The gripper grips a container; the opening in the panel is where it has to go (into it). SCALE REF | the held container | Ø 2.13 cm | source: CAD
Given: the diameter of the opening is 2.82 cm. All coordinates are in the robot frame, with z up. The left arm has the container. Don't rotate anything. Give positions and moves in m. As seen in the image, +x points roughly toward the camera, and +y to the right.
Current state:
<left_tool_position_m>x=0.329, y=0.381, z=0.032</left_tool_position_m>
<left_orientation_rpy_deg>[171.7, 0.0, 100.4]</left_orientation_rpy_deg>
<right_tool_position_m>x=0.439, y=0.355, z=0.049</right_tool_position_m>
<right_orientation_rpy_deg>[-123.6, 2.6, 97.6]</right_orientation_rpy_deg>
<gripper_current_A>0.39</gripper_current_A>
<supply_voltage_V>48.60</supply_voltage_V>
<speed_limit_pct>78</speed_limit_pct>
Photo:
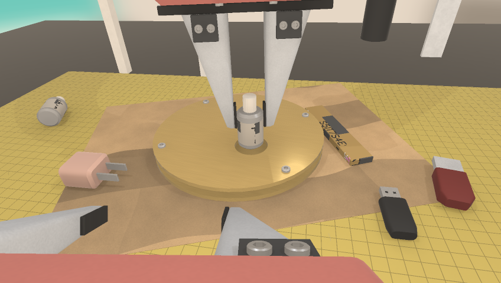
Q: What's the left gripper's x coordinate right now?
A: 0.329 m
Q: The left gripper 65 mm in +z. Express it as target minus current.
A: x=0.000, y=0.000, z=0.065
